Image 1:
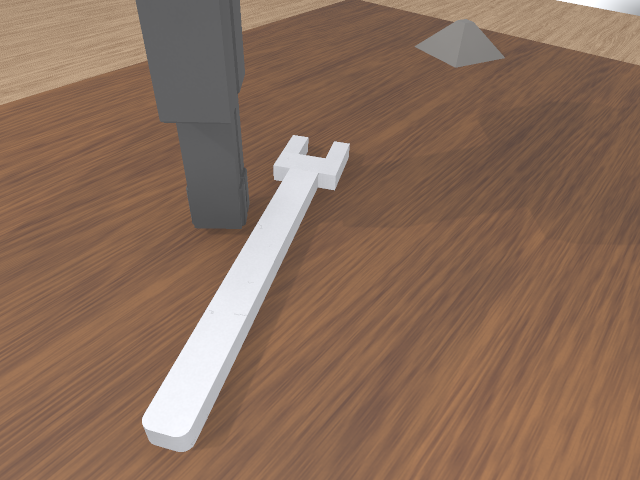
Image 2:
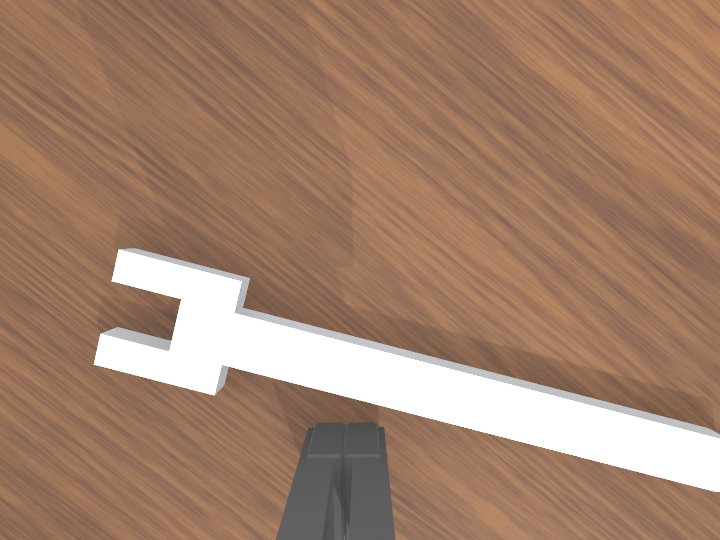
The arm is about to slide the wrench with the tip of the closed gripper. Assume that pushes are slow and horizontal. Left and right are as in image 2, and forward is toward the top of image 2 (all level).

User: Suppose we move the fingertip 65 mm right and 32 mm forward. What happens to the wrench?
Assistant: It slides, and turns counterclockwise by about 20° (seen from above).

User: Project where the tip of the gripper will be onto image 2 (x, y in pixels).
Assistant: (590, 347)
